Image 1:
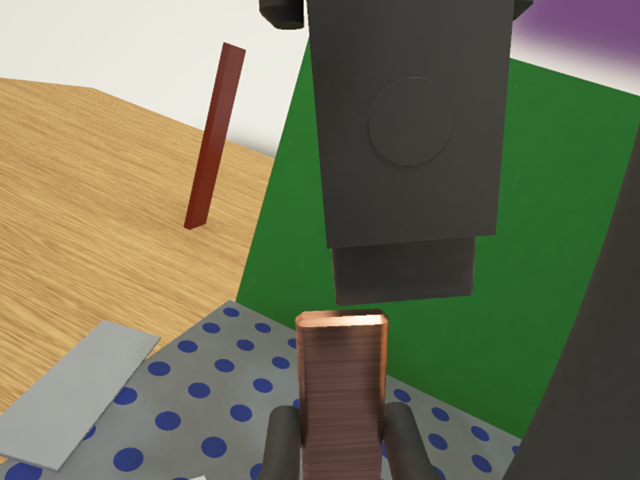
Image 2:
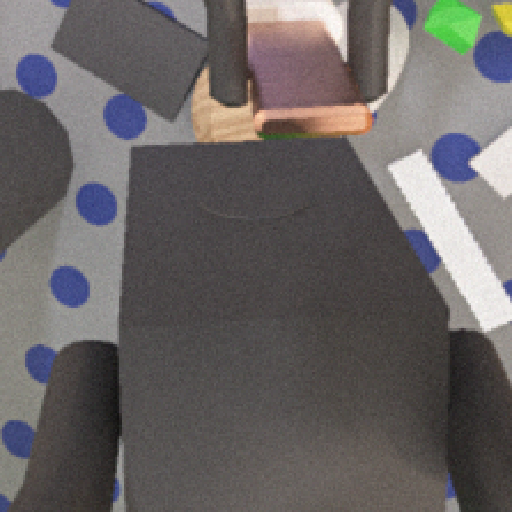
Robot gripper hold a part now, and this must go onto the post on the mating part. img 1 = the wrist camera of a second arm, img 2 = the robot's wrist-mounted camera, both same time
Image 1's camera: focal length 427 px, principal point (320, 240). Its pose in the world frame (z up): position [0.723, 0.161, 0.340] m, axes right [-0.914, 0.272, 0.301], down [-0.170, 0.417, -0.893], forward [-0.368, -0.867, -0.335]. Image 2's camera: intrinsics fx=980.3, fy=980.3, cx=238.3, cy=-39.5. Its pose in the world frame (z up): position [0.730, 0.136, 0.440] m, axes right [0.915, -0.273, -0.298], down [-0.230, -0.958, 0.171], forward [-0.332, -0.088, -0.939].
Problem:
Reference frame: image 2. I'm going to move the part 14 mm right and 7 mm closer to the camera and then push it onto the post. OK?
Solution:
Not yet. Swing the part's rear end 4° left, pivoting on its leading end. Then make that move, and guide it straight on.
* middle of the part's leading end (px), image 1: (398, 284)
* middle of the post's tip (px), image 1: (342, 313)
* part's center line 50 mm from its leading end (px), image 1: (395, 22)
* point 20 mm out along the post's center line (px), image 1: (342, 215)
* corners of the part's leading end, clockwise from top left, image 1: (333, 275), (453, 265), (474, 296), (336, 307)
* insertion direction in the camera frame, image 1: [0.02, 0.92, 0.38]
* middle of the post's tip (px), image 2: (313, 124)
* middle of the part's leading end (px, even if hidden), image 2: (232, 186)
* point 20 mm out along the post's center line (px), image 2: (328, 172)
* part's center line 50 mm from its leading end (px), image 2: (271, 370)
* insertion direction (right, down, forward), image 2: [-0.02, -0.15, 0.99]
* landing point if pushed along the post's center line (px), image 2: (232, 184)
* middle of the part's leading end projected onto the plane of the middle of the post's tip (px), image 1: (398, 289)
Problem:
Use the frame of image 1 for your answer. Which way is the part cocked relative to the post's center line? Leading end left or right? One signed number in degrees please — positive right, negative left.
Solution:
4
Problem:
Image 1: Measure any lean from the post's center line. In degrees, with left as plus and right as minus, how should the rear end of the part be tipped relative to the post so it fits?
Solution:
-4°
